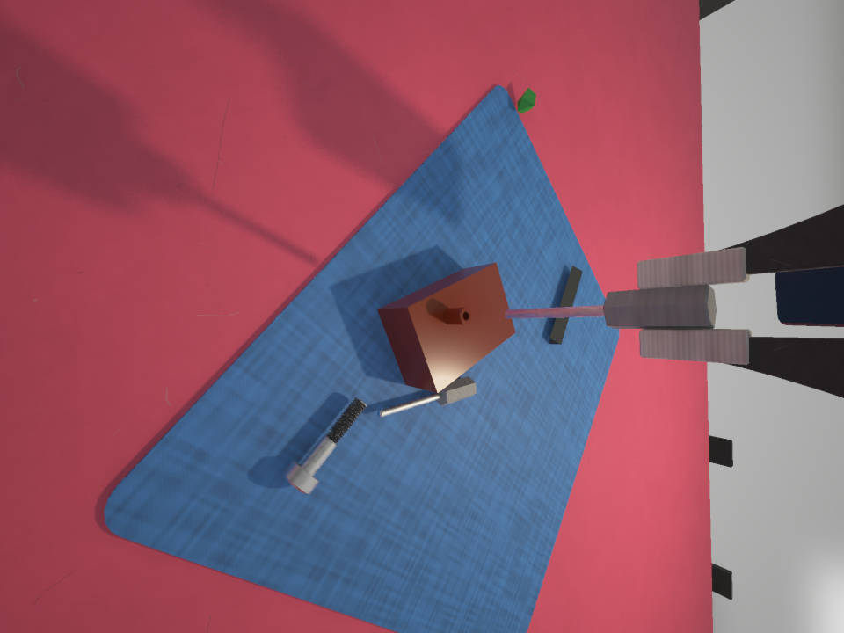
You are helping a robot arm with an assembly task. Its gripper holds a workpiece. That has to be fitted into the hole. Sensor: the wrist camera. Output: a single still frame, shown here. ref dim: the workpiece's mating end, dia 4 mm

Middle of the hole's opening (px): (466, 315)
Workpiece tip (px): (506, 314)
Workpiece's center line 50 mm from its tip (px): (634, 309)
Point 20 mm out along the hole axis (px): (499, 314)
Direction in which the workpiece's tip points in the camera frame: [-0.63, 0.03, 0.78]
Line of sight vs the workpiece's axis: 54 deg
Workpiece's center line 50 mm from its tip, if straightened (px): (634, 310)
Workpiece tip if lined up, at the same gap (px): (502, 314)
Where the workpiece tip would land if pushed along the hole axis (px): (470, 315)

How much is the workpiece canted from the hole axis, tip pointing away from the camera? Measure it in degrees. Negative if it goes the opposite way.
0

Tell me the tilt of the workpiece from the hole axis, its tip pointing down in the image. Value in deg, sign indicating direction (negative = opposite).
0

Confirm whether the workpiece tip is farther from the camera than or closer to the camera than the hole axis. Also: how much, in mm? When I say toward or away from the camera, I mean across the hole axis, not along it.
Farther, 3.0 mm
